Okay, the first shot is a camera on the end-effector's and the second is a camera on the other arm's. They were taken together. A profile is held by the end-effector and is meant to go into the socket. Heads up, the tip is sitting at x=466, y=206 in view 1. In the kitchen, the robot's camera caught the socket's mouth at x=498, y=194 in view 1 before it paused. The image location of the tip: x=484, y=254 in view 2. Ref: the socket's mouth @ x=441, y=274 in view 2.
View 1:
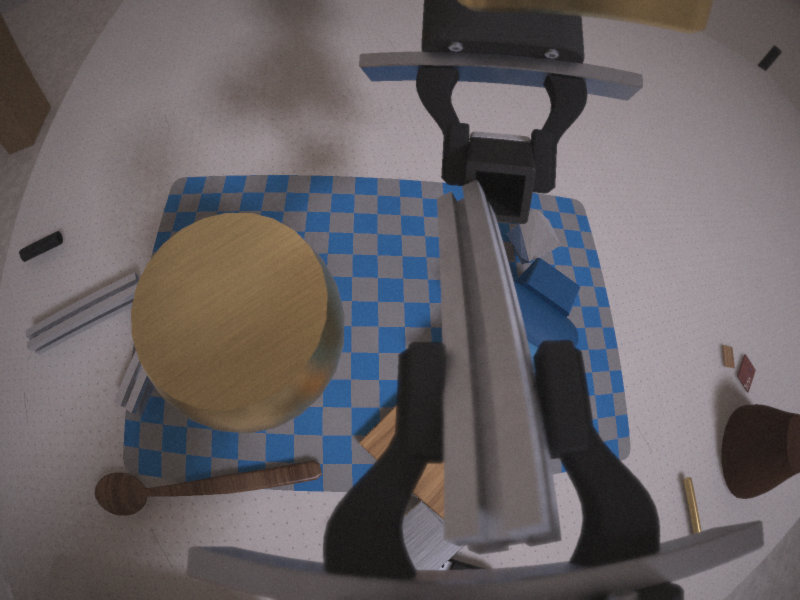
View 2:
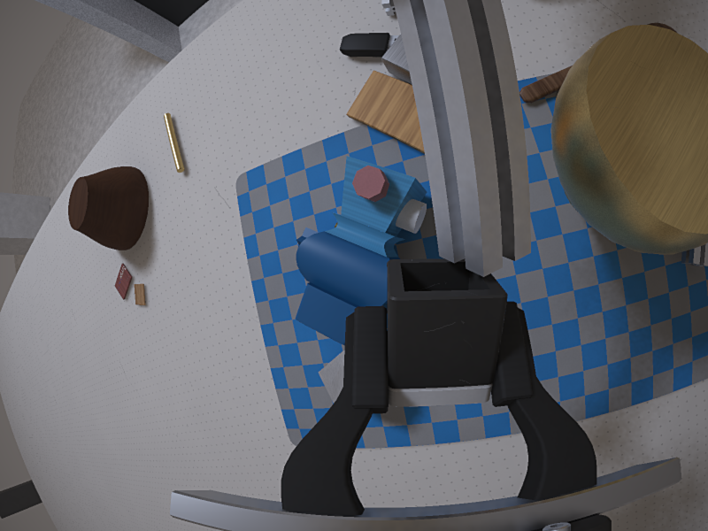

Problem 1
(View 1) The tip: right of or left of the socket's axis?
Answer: left

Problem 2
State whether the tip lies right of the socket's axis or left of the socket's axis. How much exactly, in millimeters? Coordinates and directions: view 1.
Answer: left, 11 mm

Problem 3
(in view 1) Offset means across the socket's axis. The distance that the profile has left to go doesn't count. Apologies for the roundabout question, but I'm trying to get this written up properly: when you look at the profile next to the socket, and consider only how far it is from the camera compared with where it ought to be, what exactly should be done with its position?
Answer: Move it closer to the camera

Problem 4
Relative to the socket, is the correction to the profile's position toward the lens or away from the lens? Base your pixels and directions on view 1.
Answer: Toward the lens

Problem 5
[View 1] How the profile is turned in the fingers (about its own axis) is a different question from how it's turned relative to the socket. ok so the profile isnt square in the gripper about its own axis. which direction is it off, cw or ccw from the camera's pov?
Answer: ccw

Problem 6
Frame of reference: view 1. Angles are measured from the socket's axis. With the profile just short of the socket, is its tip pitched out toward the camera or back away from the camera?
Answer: Back away from the camera

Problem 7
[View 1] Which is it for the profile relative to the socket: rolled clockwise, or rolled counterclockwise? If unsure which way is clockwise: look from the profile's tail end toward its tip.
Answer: counterclockwise
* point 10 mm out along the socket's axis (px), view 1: x=498, y=210
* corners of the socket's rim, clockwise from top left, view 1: x=474, y=170, x=526, y=175, x=519, y=217, x=472, y=212
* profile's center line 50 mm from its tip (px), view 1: x=482, y=306
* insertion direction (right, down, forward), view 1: [0.20, -0.73, 0.65]
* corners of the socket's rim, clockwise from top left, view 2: x=400, y=262, x=470, y=261, x=490, y=289, x=404, y=291
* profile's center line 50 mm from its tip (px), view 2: x=452, y=23
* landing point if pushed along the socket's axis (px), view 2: x=483, y=267
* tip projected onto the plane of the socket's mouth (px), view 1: x=467, y=201

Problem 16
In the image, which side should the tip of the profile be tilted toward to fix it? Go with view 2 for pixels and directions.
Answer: Left

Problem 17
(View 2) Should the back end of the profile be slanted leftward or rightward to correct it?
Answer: It should be slanted rightward.

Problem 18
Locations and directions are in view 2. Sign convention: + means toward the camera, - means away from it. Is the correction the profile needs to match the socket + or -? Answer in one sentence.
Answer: The correction is +.

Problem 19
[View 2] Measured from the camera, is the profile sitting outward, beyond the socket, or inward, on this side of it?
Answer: Outward

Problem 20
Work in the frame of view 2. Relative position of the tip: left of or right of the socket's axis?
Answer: right
